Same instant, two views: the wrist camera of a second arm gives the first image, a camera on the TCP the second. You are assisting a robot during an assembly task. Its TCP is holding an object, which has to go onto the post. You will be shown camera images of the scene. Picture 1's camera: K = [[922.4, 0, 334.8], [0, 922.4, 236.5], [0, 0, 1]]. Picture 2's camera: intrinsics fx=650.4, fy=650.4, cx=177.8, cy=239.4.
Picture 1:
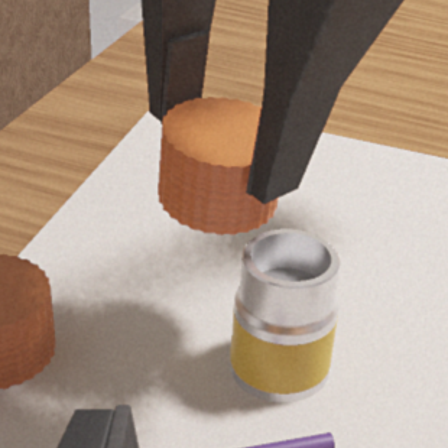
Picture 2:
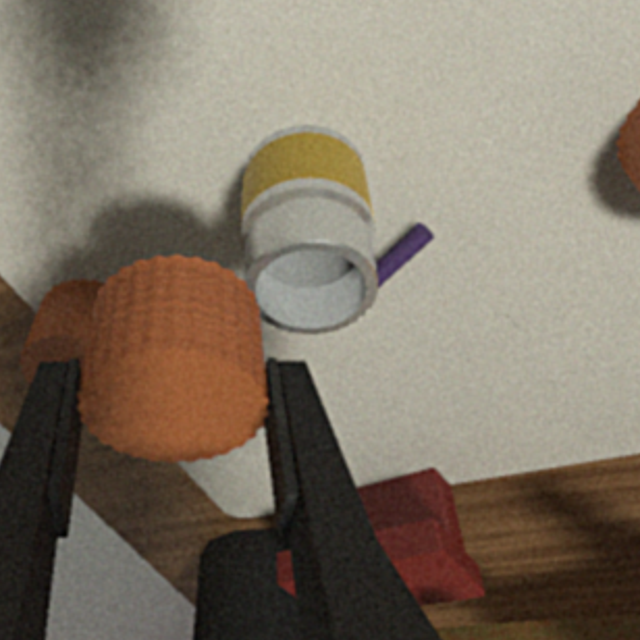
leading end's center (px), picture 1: [218, 197]
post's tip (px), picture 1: [291, 256]
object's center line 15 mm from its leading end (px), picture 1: [222, 159]
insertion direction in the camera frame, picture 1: [-0.11, 0.81, 0.57]
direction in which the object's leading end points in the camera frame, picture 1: [-0.17, 0.77, 0.62]
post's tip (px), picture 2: [310, 291]
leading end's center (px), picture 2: [176, 317]
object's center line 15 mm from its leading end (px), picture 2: [174, 368]
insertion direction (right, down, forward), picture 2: [0.11, -0.64, 0.76]
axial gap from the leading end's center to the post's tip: 8 mm
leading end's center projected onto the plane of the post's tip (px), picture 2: [179, 293]
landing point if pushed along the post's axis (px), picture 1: [217, 217]

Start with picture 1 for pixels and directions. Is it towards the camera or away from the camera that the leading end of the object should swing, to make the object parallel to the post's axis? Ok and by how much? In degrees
4° towards

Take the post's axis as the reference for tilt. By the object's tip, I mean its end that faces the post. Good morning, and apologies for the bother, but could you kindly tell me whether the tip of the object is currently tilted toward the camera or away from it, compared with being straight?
Away

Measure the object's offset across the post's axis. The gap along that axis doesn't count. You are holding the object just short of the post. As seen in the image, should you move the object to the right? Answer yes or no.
Yes

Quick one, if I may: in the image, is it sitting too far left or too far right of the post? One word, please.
left

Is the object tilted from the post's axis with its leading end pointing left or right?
left

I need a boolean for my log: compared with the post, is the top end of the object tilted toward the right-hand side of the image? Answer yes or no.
yes

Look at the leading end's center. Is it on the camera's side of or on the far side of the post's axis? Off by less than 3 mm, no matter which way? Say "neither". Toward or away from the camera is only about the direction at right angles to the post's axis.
far side

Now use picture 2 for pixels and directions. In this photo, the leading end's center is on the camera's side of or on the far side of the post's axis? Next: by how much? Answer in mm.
3 mm to the far side

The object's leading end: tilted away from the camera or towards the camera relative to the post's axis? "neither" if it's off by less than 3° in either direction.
neither
